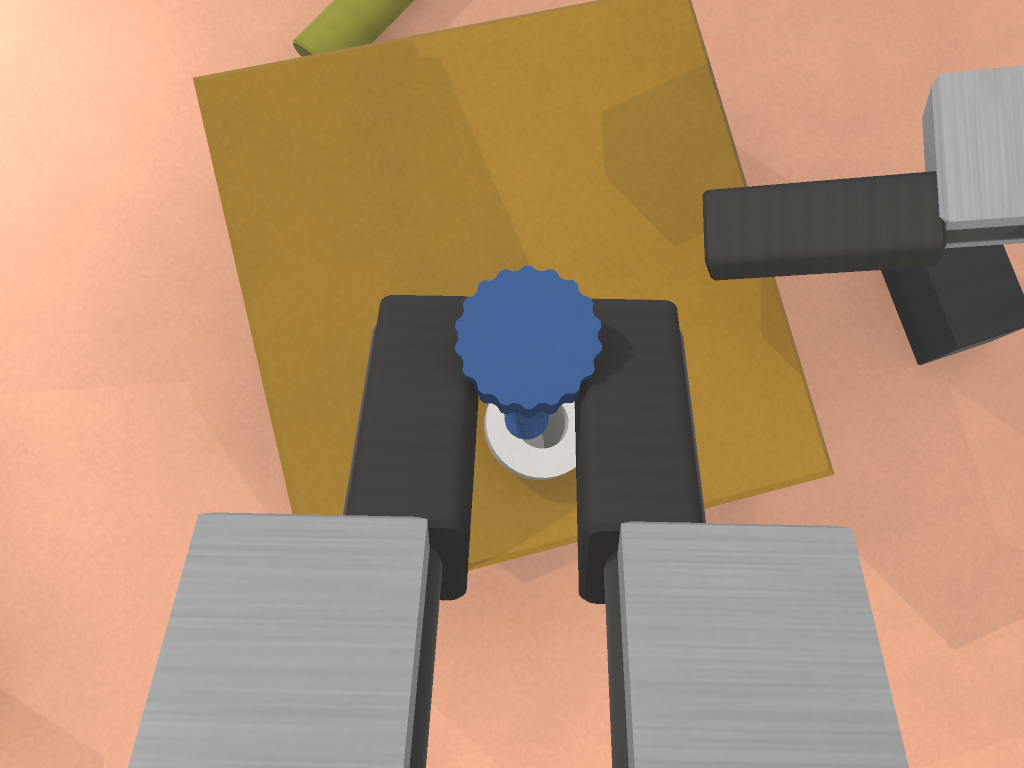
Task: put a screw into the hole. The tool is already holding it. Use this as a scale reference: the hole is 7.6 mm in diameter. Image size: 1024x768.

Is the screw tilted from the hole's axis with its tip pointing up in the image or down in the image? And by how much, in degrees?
down, 3 degrees

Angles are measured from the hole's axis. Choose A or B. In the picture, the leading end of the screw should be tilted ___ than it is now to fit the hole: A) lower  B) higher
B

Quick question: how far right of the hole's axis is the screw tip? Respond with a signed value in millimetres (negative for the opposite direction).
-3.2

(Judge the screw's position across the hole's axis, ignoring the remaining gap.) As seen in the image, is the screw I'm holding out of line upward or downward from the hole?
downward

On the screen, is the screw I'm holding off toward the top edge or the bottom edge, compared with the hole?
bottom

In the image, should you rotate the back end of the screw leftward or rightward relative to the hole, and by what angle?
Rightward, 6°

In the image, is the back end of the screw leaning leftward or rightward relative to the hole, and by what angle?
Leftward, 6°

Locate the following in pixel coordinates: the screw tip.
[526, 418]

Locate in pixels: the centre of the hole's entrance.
[542, 421]

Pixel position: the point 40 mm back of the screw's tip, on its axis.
[528, 340]

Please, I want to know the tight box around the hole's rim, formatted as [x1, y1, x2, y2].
[515, 395, 568, 448]

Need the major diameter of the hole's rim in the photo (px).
54 px

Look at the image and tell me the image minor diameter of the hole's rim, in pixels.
52 px

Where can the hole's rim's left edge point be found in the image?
[515, 421]

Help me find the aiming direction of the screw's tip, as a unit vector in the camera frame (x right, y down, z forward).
[0.01, 0.22, 0.98]

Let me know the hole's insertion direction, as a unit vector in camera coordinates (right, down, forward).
[-0.10, 0.18, 0.98]

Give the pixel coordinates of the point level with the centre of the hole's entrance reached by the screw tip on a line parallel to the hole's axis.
[519, 427]

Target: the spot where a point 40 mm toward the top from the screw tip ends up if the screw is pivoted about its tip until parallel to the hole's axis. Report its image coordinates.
[573, 358]
